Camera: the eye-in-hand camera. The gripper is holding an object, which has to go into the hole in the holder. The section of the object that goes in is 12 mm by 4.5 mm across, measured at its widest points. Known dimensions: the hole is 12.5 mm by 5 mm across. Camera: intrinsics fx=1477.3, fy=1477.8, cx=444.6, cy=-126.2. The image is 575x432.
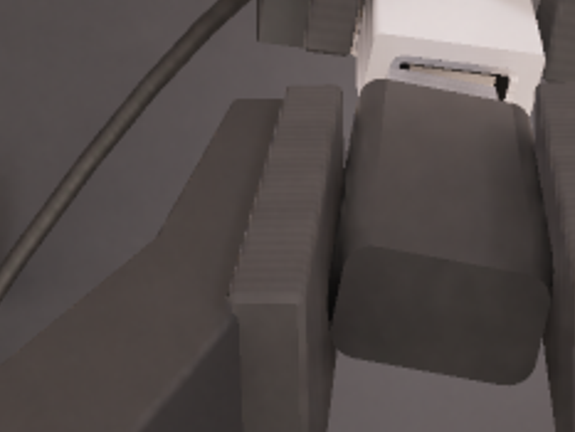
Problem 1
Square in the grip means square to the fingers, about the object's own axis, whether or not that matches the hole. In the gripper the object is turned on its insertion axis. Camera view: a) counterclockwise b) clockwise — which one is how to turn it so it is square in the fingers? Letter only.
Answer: a

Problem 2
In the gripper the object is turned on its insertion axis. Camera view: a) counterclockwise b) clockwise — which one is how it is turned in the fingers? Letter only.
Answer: b

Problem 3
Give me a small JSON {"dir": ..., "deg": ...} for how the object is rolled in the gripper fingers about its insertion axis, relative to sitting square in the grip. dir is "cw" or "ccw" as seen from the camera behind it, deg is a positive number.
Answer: {"dir": "cw", "deg": 12}

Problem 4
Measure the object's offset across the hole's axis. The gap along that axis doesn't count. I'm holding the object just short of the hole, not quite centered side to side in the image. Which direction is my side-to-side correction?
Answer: Rightward.

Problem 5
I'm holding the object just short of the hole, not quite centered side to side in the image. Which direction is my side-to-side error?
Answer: Leftward.

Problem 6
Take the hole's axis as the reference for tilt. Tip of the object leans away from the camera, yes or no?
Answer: Yes

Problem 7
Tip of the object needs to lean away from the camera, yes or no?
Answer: No

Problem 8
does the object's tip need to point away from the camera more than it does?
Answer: no

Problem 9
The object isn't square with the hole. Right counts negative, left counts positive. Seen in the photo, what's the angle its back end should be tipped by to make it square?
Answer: -2°

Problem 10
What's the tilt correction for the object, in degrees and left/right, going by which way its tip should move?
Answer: 2° left

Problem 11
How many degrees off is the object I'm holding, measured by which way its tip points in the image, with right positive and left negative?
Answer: 2°
